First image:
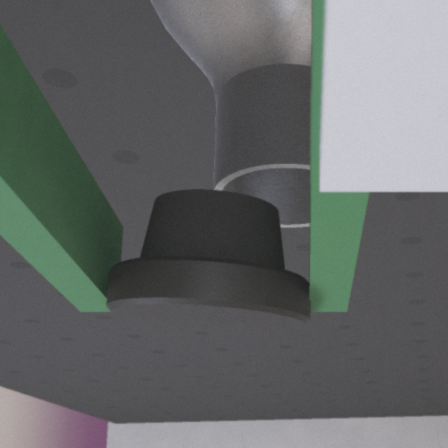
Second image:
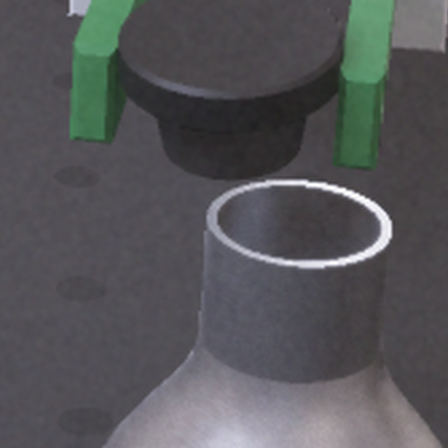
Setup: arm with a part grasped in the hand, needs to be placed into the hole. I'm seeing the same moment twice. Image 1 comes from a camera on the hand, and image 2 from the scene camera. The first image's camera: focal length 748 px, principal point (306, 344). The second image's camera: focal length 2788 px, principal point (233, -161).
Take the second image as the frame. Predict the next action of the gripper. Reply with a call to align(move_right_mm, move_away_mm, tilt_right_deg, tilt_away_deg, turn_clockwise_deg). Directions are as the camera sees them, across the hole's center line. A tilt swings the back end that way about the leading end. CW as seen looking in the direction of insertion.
align(13.6, -14.2, 4, 8, 0)
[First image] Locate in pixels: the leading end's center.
(217, 208)
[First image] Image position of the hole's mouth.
(287, 198)
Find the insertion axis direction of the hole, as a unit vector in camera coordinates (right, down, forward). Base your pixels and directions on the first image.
[0.00, -0.97, 0.24]
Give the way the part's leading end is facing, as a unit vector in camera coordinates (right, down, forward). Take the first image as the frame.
[0.05, -0.99, 0.10]
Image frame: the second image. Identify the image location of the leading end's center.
(231, 141)
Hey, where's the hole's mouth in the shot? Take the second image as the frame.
(299, 222)
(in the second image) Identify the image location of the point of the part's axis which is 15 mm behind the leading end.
(231, 73)
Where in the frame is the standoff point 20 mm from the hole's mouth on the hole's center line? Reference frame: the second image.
(307, 123)
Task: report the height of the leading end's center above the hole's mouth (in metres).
0.0084
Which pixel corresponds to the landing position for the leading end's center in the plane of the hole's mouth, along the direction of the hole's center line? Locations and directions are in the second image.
(229, 182)
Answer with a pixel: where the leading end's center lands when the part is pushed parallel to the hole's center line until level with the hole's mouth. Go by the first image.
(218, 171)
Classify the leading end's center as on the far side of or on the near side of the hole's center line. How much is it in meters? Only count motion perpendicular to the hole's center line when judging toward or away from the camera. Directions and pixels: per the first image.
0.0123 m to the near side
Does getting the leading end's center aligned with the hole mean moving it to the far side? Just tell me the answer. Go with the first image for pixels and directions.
yes
